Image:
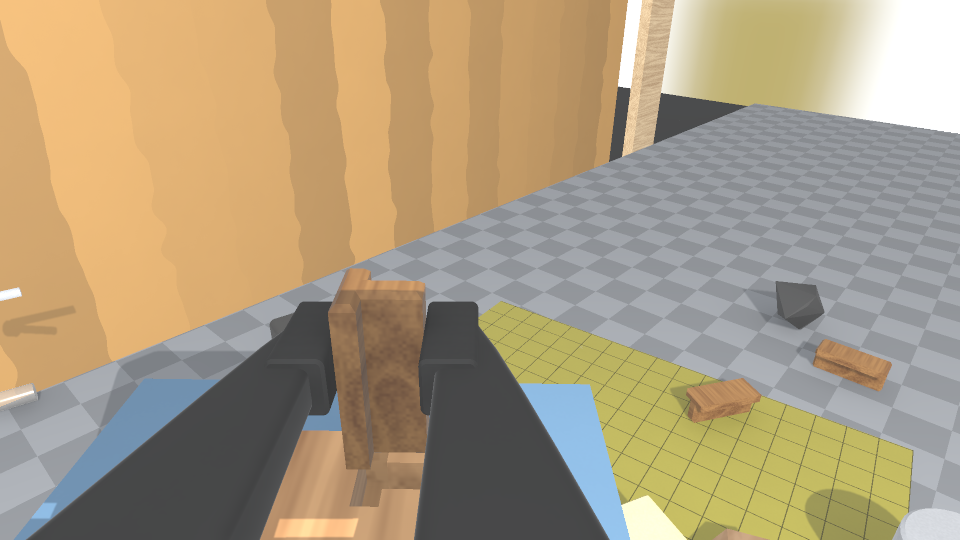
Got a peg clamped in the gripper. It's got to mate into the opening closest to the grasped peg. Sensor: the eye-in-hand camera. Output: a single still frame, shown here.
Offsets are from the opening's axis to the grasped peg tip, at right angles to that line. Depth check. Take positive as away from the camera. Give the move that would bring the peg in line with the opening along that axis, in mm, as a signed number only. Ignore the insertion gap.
+0.7
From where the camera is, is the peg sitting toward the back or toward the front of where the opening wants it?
front
